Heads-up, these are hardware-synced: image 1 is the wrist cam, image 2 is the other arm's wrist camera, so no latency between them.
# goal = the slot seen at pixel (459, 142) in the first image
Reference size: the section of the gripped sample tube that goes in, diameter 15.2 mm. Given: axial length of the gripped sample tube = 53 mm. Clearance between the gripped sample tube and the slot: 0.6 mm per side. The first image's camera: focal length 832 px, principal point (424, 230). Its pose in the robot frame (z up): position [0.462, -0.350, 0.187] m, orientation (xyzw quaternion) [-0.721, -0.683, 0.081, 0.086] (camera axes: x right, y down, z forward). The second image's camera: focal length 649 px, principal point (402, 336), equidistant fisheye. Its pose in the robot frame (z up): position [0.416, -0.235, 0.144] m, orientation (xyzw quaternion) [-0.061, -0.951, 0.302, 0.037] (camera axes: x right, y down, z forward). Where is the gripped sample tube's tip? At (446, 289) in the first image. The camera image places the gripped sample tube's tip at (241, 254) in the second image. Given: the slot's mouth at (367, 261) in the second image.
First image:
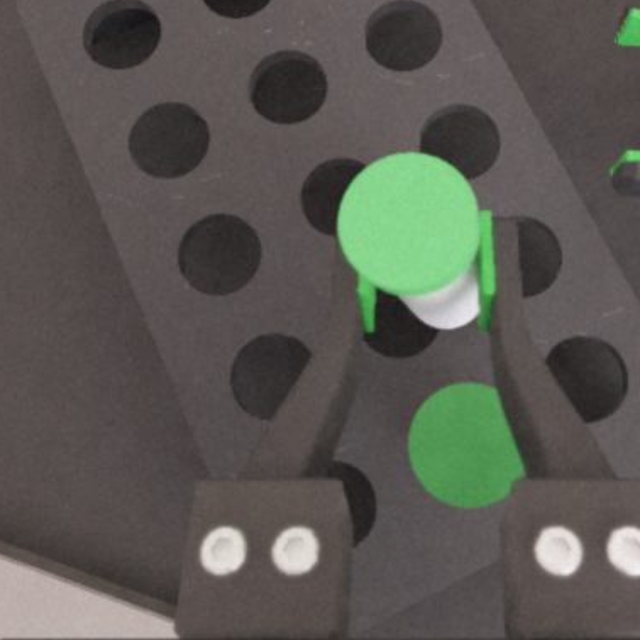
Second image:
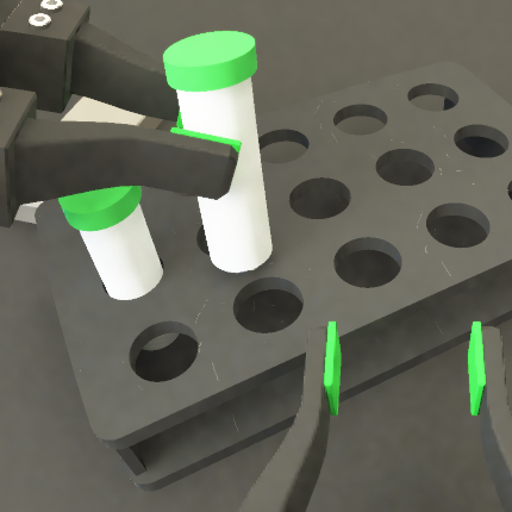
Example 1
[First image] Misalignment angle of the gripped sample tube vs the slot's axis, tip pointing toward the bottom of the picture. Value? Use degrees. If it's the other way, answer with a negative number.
0

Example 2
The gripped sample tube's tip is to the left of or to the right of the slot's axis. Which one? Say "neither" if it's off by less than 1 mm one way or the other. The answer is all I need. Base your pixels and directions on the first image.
Left

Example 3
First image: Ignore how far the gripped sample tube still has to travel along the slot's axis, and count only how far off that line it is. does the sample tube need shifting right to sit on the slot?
yes

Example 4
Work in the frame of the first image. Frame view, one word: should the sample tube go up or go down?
up

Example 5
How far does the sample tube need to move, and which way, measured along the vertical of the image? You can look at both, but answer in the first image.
30.4 mm toward the top

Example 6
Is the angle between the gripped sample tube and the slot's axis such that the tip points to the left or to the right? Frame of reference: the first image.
Right

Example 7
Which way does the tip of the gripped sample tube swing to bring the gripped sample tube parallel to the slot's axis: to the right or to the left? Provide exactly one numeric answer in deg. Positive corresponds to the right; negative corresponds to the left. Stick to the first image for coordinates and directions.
-7
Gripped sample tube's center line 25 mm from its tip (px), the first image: (432, 263)
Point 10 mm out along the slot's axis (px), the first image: (461, 124)
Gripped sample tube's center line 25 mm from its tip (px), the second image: (226, 167)
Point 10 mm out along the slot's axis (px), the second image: (367, 232)
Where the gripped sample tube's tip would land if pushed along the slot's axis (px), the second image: (243, 259)
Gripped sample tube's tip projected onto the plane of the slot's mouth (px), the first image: (446, 291)

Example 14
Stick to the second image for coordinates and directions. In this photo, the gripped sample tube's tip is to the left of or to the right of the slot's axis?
Left
